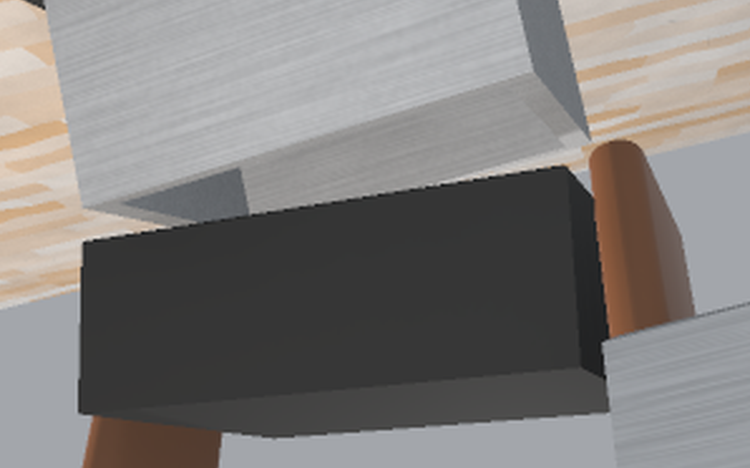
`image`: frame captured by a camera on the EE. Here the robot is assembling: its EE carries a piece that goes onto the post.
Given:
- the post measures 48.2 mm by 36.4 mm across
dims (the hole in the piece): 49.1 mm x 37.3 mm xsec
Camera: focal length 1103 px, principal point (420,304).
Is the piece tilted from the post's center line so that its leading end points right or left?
Right
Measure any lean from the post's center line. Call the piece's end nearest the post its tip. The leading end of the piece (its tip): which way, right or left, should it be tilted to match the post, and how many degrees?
Left, 10°
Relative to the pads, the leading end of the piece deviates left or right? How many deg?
Right, 8°
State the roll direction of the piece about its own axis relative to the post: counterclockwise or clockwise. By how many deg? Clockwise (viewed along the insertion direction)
Counterclockwise, 3°
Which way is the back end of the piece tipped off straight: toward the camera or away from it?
The back end is tipped toward the camera.
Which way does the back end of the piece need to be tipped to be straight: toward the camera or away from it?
The back end needs to be tipped away from the camera.
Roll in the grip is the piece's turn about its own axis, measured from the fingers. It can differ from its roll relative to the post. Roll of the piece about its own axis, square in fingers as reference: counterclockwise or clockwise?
Clockwise
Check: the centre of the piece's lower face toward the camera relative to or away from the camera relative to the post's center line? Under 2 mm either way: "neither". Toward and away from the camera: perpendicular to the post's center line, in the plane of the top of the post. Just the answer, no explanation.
Away
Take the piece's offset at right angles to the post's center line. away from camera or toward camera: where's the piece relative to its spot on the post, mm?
away from camera, 7 mm
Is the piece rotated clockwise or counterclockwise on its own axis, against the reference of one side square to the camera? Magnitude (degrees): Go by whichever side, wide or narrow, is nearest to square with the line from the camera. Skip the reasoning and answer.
Counterclockwise, 23°
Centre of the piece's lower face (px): (386,250)
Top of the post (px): (359,173)
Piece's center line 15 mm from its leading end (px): (391,377)
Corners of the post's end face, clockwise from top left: (82,208), (533,70), (592,143), (241,242)
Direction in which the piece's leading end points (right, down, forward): [-0.04, -0.98, 0.20]
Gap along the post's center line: 8 mm
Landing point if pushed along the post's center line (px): (372,183)
